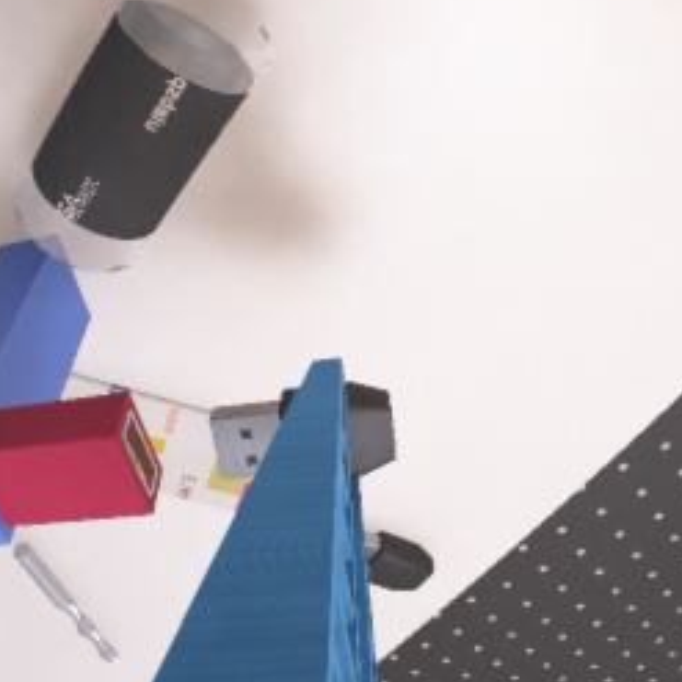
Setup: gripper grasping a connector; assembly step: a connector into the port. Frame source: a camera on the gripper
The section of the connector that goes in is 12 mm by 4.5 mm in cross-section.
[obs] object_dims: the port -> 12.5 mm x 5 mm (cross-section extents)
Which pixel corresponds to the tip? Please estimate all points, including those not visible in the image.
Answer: (217, 443)
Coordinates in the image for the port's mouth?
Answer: (140, 454)
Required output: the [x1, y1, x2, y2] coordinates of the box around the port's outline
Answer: [124, 414, 155, 492]
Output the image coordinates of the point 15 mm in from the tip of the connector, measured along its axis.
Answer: (304, 434)
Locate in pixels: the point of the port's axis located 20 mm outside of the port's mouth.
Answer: (262, 440)
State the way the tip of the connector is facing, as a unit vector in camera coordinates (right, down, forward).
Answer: [-0.99, 0.11, 0.06]
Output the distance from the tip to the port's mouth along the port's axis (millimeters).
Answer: 9.5 mm
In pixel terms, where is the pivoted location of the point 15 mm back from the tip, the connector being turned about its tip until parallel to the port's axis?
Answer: (304, 433)
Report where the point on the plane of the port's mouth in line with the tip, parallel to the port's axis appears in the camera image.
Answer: (164, 449)
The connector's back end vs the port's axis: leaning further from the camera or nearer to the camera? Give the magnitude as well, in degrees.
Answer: Further, 2 degrees
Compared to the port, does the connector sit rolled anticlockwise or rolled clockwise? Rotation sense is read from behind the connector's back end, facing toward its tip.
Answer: Clockwise
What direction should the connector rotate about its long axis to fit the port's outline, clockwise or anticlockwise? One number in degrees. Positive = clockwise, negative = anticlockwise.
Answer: -12
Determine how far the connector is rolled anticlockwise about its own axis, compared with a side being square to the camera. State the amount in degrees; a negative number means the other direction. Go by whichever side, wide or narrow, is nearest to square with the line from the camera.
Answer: +31
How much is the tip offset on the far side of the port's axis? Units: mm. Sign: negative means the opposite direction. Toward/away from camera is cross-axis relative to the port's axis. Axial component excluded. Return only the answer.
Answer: +12.1
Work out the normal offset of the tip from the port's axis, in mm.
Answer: 12.1 mm
